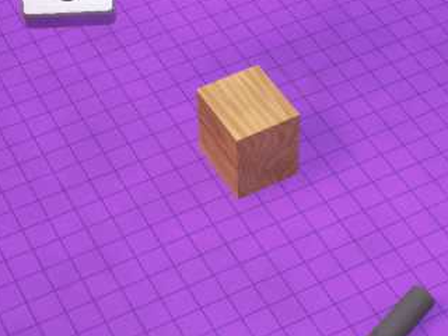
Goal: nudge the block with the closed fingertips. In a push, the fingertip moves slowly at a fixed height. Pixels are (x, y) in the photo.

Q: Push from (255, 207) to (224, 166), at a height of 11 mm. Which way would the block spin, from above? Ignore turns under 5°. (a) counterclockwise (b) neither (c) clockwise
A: c
